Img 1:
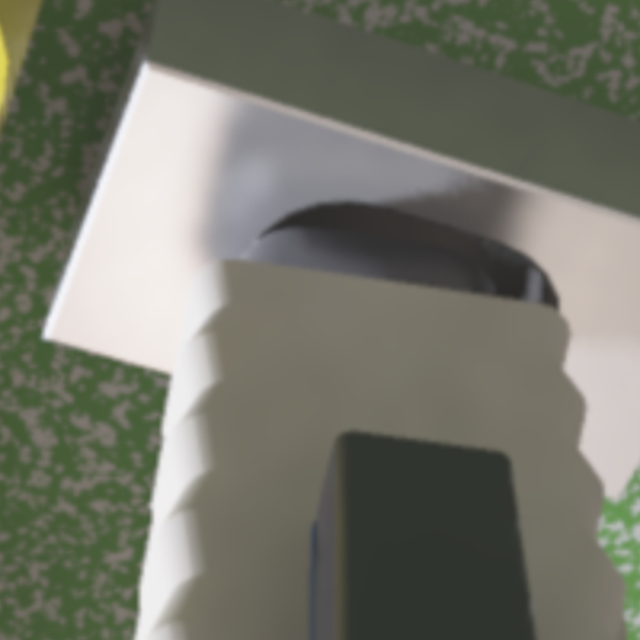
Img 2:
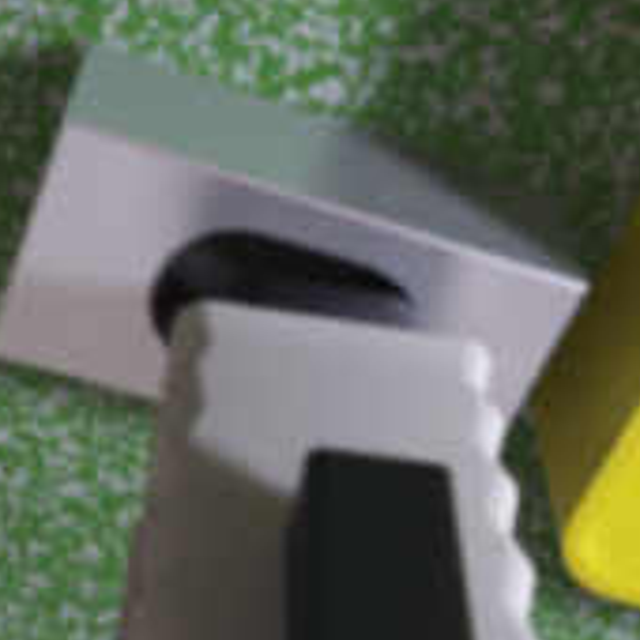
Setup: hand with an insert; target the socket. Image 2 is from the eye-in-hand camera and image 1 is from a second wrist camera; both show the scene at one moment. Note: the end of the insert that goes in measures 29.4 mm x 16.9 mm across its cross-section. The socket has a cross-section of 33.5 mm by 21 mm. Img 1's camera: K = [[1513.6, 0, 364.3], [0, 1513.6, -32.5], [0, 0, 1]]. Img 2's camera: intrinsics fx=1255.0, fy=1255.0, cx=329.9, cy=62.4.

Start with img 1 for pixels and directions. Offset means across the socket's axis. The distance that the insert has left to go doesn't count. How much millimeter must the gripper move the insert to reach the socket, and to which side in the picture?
4 mm to the right

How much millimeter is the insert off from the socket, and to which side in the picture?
4 mm to the left

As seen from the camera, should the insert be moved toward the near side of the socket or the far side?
far

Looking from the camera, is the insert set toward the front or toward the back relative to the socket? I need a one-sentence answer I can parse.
It is set toward the front.

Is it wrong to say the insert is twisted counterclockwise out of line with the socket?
No

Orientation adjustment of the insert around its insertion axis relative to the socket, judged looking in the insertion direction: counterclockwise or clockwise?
clockwise

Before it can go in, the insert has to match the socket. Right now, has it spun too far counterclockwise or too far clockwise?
counterclockwise
